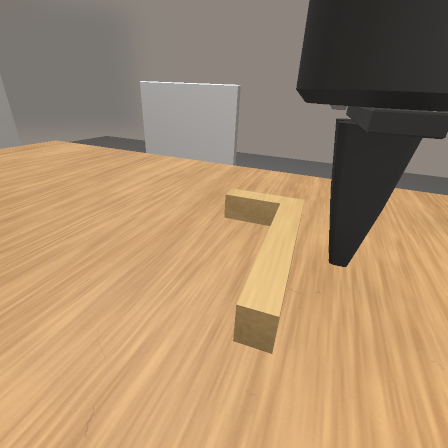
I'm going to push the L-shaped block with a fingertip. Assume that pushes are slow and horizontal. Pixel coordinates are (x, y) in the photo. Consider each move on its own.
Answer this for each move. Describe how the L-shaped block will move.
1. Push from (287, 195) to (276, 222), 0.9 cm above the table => It slides along with almost no turn.
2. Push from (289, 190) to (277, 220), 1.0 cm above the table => It slides along with almost no turn.
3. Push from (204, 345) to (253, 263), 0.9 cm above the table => It slides along with almost no turn.
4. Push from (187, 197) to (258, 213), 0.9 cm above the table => It slides, and turns clockwise by about 15° (seen from above).
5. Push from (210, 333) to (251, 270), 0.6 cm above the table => It slides along with almost no turn.
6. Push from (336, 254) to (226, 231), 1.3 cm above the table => It slides, and turns clockwise by about 30° (seen from above).
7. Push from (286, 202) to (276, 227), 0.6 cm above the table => It slides along with almost no turn.
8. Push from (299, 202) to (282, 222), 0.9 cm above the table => It slides along with almost no turn.
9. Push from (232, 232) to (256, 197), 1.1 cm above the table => It slides, and turns clockwise by about 10° (seen from above).
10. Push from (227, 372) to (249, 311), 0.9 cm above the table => It slides along with almost no turn.
